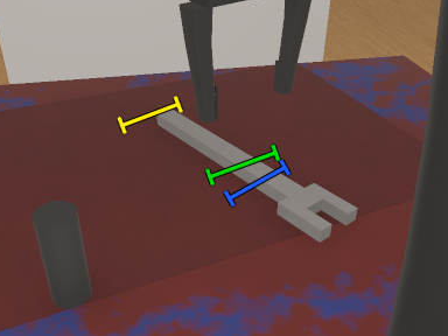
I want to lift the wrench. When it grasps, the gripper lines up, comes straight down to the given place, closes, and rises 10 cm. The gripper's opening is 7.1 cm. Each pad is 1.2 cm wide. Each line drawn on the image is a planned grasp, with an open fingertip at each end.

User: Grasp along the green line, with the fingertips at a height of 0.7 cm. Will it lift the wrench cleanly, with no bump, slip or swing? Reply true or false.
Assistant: true
